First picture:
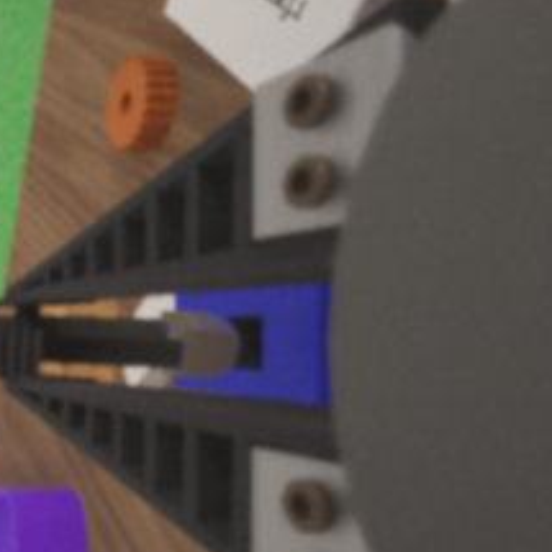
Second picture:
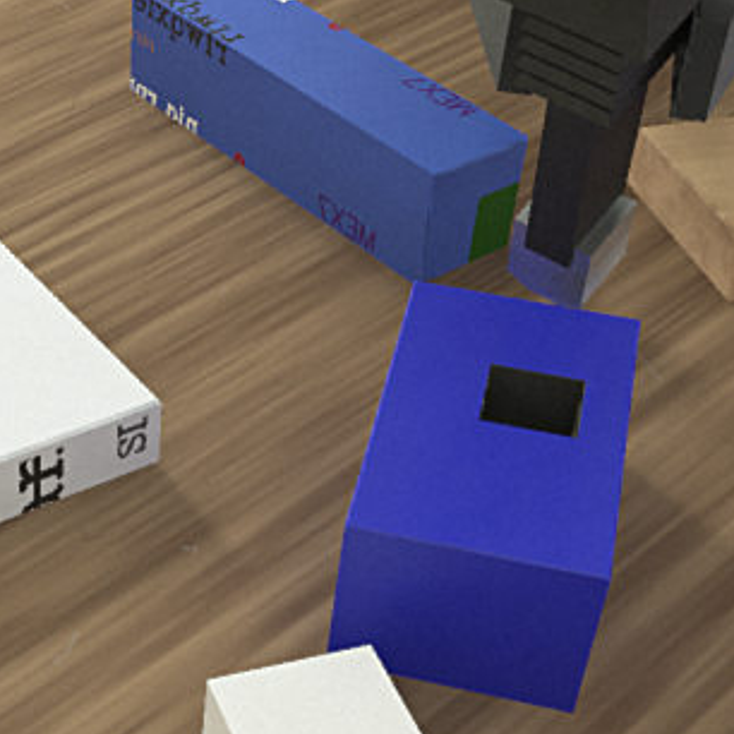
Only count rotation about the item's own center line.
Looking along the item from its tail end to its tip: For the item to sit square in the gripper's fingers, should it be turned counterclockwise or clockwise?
Counterclockwise
